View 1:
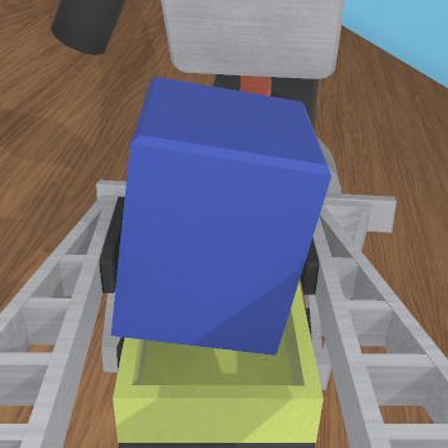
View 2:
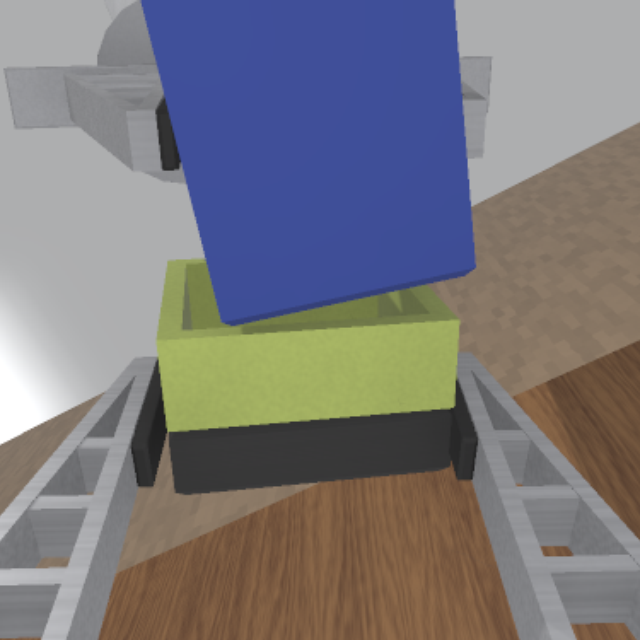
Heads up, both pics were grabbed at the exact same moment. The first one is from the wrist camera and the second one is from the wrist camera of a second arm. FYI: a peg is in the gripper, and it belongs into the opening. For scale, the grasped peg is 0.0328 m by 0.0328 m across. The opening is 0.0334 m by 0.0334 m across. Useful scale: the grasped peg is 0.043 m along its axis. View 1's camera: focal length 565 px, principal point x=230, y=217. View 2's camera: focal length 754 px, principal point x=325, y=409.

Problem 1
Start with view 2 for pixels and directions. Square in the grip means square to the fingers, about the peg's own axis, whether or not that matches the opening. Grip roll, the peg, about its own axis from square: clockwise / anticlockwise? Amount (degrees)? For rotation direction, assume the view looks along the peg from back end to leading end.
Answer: 0°
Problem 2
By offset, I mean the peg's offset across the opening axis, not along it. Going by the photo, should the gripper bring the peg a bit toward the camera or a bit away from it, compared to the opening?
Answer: A bit away from the camera, 4.5 mm.
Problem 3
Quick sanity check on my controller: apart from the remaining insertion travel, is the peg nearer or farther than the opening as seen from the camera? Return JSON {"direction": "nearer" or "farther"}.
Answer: {"direction": "nearer"}
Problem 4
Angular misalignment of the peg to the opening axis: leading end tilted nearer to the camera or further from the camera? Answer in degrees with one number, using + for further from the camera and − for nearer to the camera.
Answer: 1
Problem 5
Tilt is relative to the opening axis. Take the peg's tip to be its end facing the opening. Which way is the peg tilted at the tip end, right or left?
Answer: Right
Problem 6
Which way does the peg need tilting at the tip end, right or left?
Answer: Left
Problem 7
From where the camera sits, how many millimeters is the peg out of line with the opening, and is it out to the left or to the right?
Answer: 5.5 mm, to the right
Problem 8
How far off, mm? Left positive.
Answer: -5.5 mm
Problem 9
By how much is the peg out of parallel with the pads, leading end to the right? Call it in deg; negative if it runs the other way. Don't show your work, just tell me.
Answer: 9
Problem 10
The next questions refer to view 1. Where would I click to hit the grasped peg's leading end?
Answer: x=196, y=297
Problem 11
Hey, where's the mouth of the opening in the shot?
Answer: x=218, y=326
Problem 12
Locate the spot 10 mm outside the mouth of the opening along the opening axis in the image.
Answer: x=219, y=290
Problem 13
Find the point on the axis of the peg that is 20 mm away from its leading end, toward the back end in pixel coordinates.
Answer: x=211, y=221
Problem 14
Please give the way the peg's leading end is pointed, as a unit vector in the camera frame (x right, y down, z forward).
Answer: [-0.18, 0.84, 0.50]
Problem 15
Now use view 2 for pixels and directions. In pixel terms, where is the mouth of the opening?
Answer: x=294, y=286
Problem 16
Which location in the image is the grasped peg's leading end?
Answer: x=331, y=268
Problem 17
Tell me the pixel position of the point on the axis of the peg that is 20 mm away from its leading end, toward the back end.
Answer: x=306, y=124
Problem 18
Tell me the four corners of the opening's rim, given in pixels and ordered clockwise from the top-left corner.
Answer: x=185, y=263, x=378, y=252, x=430, y=313, x=181, y=330
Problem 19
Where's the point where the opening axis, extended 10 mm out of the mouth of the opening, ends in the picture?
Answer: x=292, y=220
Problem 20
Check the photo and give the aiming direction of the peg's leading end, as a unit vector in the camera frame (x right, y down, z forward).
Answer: [0.17, 0.87, 0.46]
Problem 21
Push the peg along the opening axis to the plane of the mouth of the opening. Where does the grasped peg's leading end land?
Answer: x=331, y=294
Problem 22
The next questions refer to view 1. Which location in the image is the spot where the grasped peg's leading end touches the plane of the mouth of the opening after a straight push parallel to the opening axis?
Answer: x=196, y=310
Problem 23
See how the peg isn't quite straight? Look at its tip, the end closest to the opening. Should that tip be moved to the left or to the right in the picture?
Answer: Right
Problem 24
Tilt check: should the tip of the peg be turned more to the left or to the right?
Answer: right
